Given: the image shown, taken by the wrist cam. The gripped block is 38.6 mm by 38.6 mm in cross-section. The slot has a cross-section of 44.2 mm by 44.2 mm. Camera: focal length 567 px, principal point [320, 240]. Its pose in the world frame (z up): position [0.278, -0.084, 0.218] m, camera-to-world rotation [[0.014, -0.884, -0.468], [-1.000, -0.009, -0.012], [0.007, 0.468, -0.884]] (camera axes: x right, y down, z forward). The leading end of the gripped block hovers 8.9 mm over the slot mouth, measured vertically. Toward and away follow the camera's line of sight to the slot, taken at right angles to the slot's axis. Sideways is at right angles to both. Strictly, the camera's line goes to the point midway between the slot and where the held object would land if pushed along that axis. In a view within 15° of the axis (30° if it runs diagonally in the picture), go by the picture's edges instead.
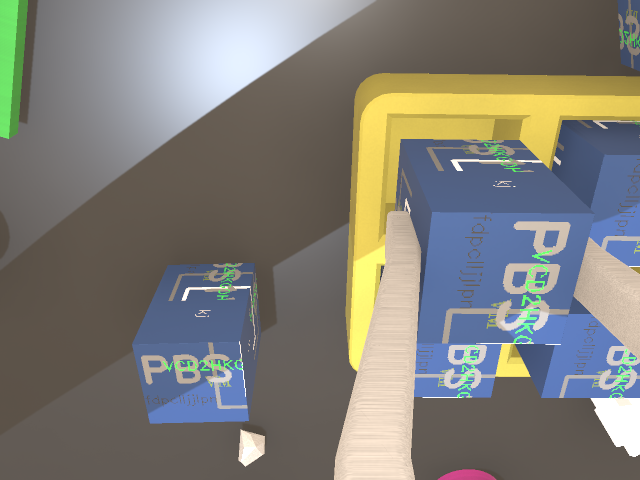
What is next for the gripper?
It's lined up and straight, so push it straight in.
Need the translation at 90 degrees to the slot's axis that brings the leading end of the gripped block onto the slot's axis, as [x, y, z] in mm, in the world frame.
[0.9, -1.1, 0.0]
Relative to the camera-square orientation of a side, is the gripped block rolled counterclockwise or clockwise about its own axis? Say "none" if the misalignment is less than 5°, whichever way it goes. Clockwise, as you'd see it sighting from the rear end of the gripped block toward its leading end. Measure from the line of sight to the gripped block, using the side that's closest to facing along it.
Clockwise
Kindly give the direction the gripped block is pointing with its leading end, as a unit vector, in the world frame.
[0.00, 0.00, -1.00]
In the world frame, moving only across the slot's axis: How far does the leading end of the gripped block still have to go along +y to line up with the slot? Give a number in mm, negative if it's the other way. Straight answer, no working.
-1.1
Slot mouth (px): [450, 182]
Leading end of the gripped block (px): [452, 194]
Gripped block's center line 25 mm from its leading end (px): [470, 227]
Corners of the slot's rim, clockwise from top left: [392, 119], [524, 121], [503, 238], [383, 237]
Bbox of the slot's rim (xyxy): [383, 119, 524, 238]
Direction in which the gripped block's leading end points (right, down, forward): [-0.01, -0.47, 0.88]
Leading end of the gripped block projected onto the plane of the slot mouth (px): [447, 184]
